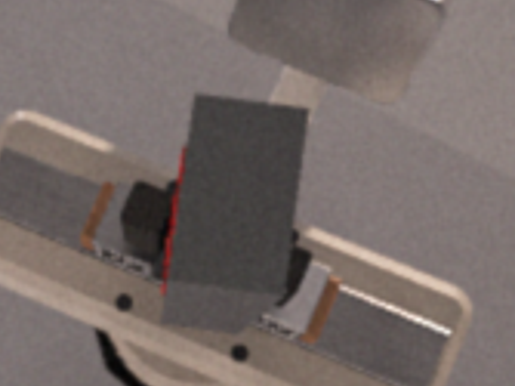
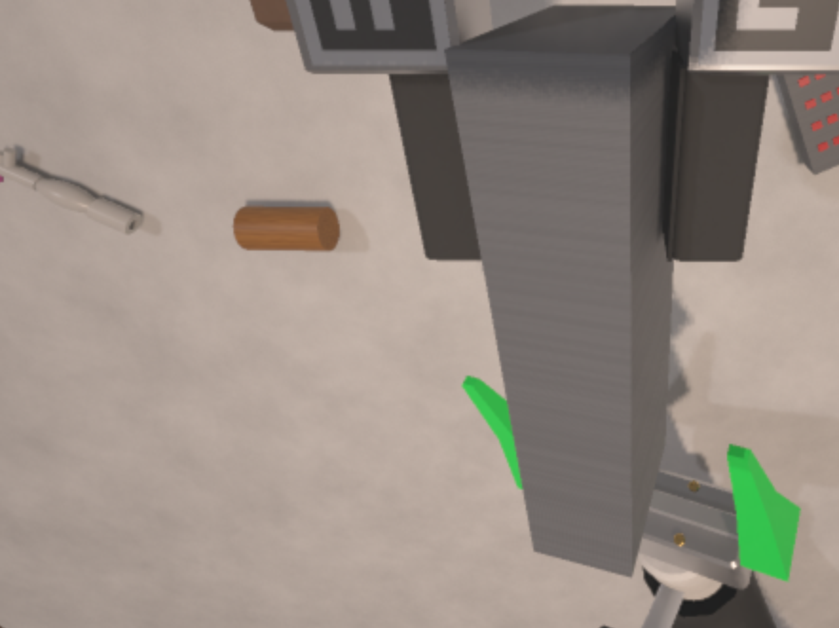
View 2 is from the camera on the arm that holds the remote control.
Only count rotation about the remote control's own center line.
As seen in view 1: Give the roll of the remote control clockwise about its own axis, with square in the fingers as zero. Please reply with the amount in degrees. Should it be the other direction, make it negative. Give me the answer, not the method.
-15

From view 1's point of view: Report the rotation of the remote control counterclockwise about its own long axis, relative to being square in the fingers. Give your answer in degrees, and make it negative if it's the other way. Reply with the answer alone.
15

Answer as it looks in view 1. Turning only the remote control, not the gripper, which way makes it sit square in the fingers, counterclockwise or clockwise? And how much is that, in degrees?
15° clockwise

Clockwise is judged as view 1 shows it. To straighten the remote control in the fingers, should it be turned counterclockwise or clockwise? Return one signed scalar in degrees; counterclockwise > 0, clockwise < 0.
-15
